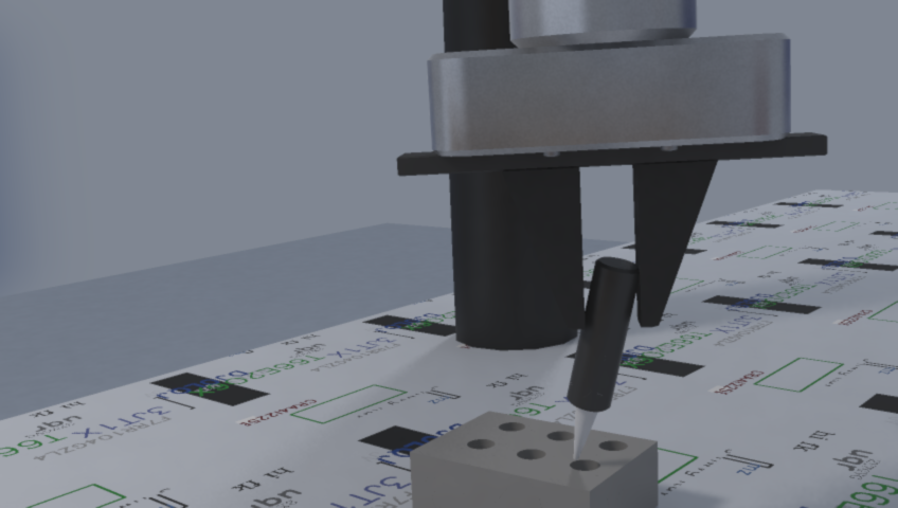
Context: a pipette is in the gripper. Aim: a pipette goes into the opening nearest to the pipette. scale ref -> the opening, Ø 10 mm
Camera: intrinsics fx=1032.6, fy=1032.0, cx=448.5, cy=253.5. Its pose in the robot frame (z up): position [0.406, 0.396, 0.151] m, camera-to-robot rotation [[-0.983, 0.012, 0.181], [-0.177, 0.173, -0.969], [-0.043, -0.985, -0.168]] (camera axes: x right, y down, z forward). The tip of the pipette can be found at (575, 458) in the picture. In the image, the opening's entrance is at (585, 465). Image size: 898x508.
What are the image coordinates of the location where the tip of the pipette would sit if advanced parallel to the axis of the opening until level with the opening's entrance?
(576, 464)

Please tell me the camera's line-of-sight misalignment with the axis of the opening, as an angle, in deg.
69°

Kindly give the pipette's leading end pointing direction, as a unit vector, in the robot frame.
[0.22, -0.07, -0.97]

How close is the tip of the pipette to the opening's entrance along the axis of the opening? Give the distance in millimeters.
2.1 mm

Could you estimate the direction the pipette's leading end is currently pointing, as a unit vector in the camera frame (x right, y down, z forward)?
[-0.16, 0.95, 0.27]

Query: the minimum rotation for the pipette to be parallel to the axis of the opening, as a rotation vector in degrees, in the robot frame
[4, 13, 0]

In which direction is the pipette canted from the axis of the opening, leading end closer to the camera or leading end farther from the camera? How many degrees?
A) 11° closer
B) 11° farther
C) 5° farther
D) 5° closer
C

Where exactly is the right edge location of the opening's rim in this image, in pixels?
(600, 465)

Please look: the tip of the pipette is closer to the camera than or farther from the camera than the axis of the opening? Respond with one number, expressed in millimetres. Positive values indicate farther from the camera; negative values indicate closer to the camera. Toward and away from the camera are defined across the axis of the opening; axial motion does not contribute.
+0.2

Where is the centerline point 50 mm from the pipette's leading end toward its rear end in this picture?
(606, 317)

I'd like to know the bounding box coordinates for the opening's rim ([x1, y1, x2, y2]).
[569, 459, 600, 470]

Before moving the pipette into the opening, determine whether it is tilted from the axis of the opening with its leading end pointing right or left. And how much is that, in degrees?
left, 12°

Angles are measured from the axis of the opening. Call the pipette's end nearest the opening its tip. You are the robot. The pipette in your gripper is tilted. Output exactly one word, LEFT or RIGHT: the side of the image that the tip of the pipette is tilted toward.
LEFT

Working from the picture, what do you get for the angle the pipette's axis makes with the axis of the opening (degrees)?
13°
